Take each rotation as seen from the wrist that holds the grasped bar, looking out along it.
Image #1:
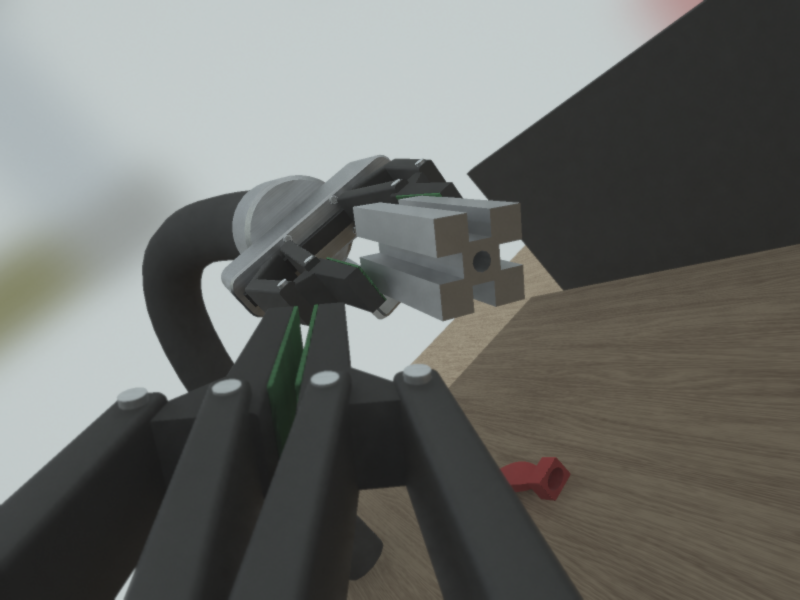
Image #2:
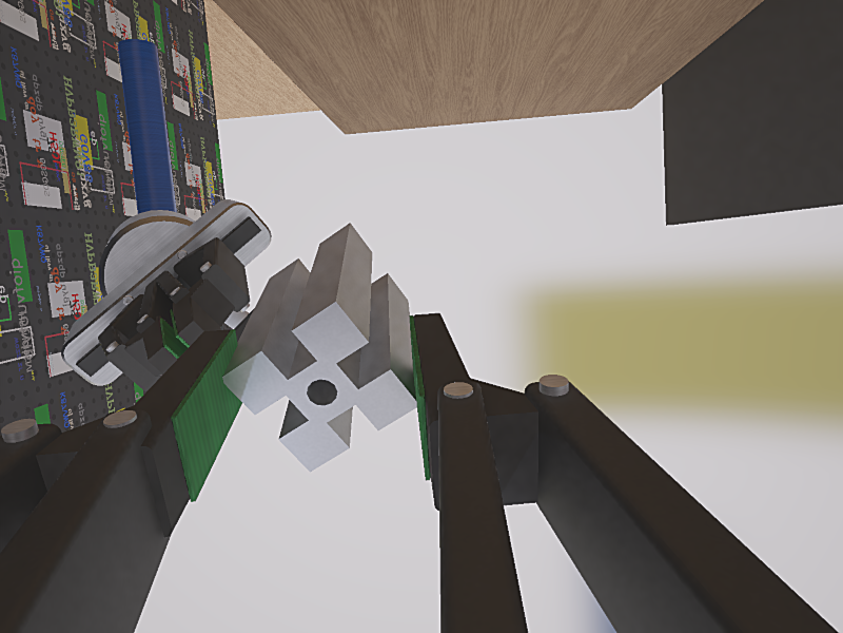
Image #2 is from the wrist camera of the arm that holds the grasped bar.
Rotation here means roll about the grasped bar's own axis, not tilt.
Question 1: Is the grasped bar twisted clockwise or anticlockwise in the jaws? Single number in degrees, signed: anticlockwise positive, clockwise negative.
+30.5
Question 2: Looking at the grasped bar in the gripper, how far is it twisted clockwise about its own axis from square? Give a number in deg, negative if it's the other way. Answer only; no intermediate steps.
-30.5
